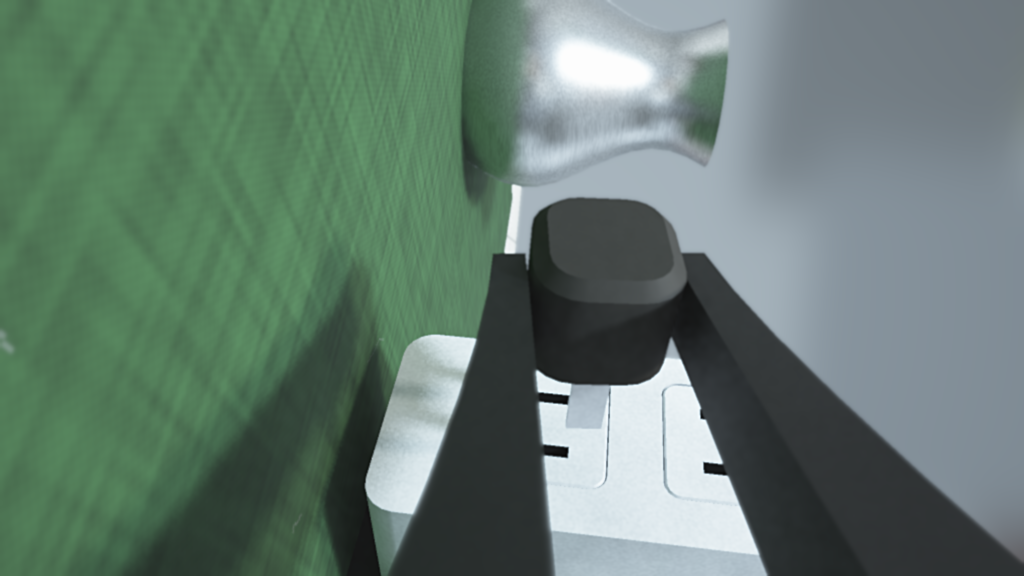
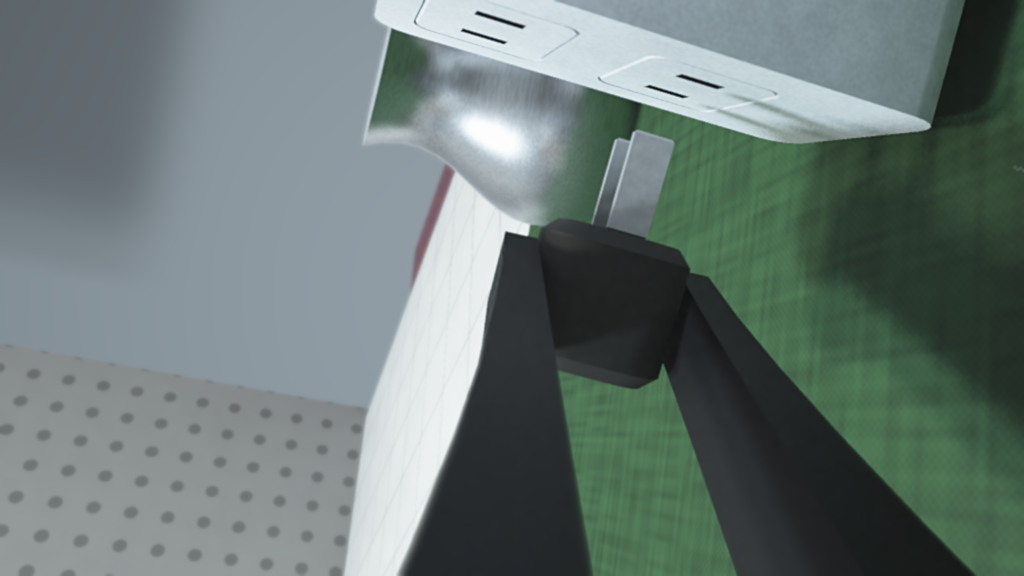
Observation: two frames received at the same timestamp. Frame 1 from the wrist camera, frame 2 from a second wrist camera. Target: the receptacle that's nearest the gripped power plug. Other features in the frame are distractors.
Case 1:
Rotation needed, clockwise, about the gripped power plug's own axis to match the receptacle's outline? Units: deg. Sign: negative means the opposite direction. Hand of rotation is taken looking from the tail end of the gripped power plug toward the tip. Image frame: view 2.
8

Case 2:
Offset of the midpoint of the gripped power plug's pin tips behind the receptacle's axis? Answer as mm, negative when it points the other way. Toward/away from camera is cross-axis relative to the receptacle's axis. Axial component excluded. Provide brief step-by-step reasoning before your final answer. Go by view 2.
View 2: tip at (643, 139), receptacle at (682, 87)
View 1: tip at (580, 399), receptacle at (551, 423)
Let g be the gap along the axis, d the offset away from view 2's camera, and s the offset to the right in view 2
s ≈ -3.9 mm
In view 2 it looks 9.1 mm out along the axis: 0.98 g + 0.22 d = 9.1
In view 1 it looks 4.9 mm out along the axis: 0.62 g + 0.74 d - 0.27 s = 4.9
Solving: g = 10.0 mm, d = -3.2 mm
Answer: -3.2

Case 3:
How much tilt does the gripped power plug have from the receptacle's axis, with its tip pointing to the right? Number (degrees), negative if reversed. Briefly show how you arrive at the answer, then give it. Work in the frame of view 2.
Tip at (643, 139)
30 mm back along its center line: (592, 319)
If it were straight, that would be at (598, 320)
The difference has a component of 7.0 px to the left
At about 6.19 px/mm, that's 7.0 / 6.19 = 1.1 mm
Its tail end leans asin(1.1 / 30) = 2° that way, so its tip points to the right
Answer: 2
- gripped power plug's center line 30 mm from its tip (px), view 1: (602, 276)
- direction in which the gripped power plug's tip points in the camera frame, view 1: [-0.06, 0.74, 0.67]
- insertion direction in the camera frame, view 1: [-0.02, 0.74, 0.68]
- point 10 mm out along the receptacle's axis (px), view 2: (667, 147)
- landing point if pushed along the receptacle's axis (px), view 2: (659, 77)
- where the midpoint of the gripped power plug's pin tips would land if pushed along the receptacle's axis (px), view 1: (576, 432)
